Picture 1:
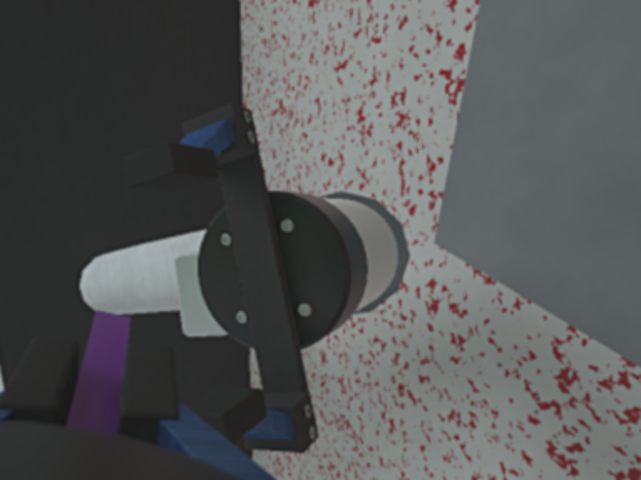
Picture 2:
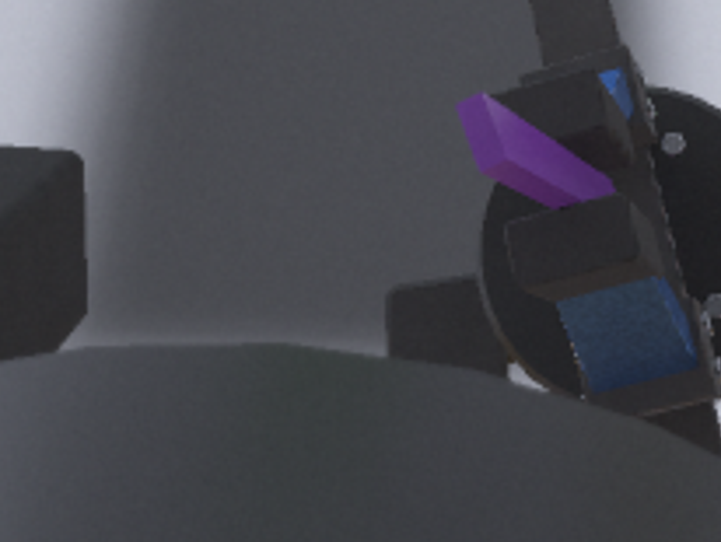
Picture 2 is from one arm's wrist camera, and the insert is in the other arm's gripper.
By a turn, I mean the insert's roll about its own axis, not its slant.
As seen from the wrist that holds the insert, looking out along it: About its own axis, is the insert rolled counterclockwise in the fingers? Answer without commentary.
No
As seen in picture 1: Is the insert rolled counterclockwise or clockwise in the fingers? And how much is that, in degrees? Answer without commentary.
Clockwise, 10 degrees
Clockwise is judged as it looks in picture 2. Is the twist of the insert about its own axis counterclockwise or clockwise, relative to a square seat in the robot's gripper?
Counterclockwise
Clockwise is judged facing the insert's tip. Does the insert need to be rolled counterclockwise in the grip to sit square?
No
